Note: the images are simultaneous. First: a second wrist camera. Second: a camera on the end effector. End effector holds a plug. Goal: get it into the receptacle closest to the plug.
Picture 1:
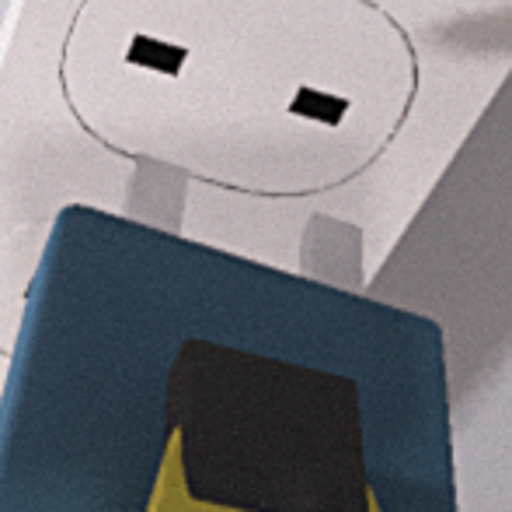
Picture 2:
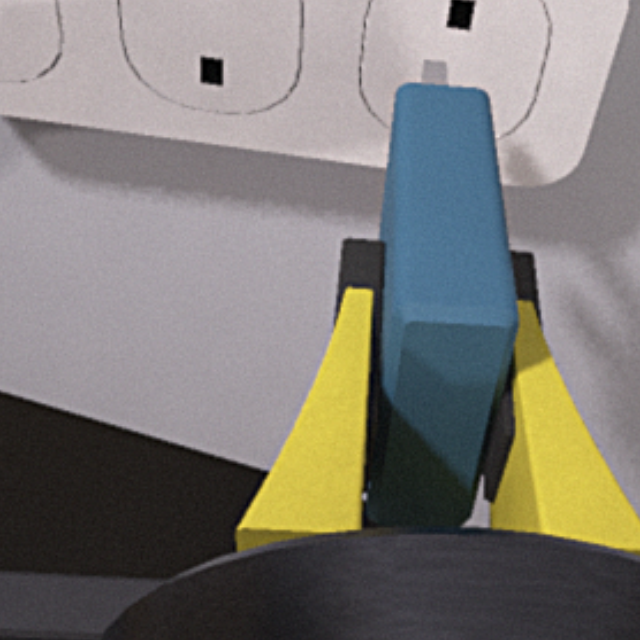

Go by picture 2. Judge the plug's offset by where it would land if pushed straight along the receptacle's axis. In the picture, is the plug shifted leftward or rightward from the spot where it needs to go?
It's shifted leftward.

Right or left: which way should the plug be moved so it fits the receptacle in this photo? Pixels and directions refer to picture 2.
right

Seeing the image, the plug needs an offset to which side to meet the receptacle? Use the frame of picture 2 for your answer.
The right

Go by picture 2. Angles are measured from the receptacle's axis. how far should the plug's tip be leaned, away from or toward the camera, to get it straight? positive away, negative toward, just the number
-4.1°

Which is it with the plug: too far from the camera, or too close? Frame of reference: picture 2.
Too far from the camera, 2.4 mm.

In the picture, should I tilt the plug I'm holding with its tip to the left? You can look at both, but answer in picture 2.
No

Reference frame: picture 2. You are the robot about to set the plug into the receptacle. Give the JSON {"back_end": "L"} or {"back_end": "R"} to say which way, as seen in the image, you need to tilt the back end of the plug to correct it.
{"back_end": "L"}

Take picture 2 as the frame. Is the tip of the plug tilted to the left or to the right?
The tip is tilted to the left.
